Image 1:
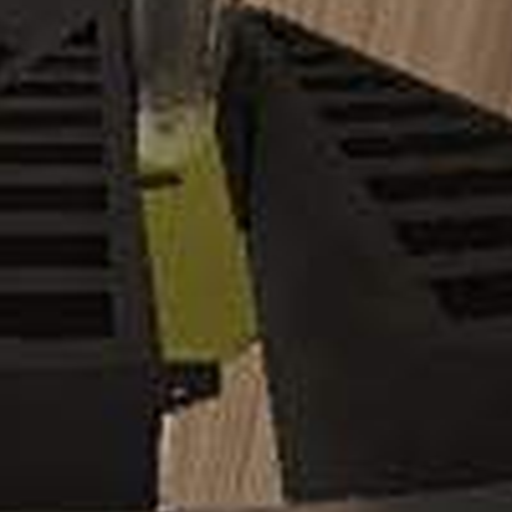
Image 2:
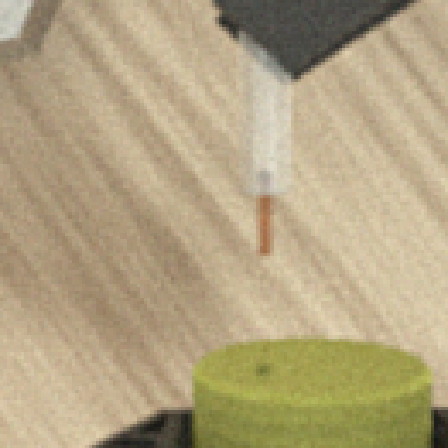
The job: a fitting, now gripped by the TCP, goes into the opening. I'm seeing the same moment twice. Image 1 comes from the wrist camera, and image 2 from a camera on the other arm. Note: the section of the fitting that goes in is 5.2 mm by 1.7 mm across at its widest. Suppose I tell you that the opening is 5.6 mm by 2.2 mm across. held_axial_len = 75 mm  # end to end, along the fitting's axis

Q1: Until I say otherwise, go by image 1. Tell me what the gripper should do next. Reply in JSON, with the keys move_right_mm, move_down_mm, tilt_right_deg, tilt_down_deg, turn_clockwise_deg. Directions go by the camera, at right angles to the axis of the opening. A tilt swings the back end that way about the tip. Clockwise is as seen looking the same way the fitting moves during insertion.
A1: {"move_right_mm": 0.0, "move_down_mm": 0.0, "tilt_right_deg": -1, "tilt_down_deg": 0, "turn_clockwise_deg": 0}
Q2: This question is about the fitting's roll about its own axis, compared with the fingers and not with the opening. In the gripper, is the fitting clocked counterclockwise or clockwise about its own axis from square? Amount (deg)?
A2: Can't tell exactly from this view: probably between 16.0 degrees clockwise and 15.0 degrees counterclockwise. I'd look again from closer, or from another side.
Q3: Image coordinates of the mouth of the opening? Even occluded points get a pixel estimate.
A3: [161, 180]
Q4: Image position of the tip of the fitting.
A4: [164, 152]
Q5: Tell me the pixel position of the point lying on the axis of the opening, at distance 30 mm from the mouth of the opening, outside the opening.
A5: [167, 120]
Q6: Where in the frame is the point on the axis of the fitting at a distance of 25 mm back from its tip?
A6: [173, 93]
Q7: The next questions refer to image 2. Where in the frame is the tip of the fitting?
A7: [264, 255]
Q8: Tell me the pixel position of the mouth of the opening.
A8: [264, 370]
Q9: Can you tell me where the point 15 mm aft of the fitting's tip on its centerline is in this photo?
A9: [265, 139]
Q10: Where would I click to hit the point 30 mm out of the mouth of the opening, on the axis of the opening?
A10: [264, 142]
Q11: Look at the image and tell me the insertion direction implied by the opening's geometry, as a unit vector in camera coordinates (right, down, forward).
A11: [0.00, 0.98, 0.18]
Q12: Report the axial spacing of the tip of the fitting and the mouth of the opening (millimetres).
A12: 15.4
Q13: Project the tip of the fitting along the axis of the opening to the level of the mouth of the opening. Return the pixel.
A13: [264, 370]
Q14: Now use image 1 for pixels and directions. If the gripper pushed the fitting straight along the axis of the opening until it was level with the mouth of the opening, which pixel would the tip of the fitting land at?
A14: [161, 180]
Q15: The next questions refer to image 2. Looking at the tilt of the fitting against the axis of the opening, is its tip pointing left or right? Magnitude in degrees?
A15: 0.3 degrees left
